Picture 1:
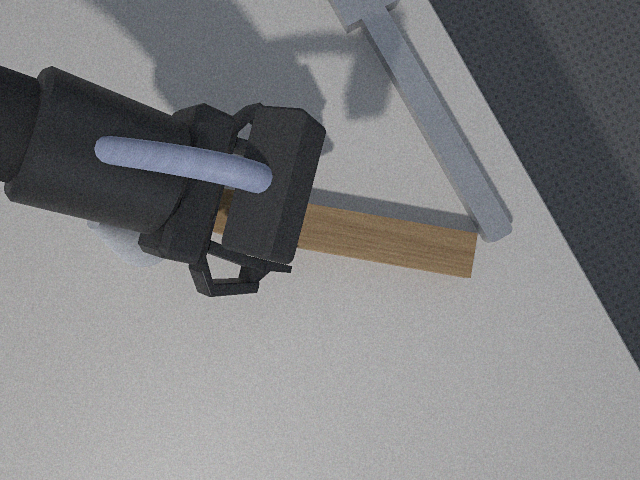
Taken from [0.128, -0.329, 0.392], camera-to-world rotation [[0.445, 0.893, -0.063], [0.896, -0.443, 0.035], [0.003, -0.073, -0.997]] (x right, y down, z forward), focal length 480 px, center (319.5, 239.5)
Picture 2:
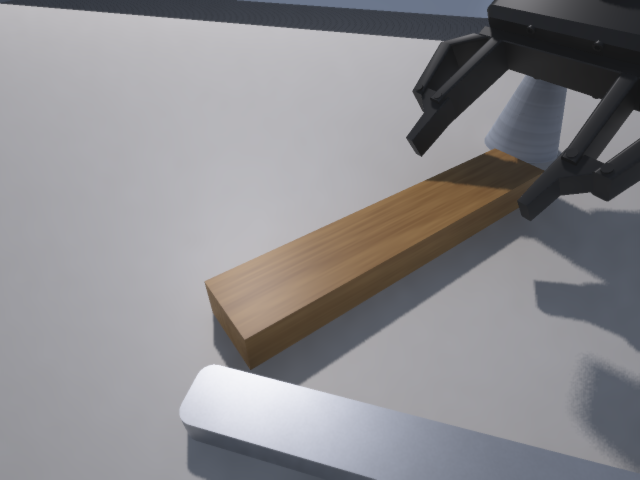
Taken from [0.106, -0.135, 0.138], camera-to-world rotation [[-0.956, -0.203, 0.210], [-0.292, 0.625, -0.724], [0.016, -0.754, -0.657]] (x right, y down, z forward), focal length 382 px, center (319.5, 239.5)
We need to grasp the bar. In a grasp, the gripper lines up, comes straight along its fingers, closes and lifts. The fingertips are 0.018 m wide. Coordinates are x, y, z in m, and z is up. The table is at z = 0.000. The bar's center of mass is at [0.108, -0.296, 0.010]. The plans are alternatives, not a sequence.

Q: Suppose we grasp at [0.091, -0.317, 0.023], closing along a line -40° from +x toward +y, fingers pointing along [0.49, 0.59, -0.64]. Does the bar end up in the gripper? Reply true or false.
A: true

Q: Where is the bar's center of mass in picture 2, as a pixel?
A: [403, 231]

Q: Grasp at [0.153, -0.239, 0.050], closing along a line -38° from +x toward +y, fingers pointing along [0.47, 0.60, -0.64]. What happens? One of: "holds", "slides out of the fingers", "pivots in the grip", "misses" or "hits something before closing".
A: misses

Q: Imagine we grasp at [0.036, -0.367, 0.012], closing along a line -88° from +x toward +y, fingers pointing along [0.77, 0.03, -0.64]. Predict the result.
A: It slips out as the fingers close.

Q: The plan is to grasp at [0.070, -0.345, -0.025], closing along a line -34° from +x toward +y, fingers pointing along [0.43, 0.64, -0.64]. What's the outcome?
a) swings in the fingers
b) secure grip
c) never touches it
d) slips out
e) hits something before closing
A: e

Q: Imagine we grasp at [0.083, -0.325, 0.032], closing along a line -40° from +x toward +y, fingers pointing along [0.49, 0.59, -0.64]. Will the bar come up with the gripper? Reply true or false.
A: false
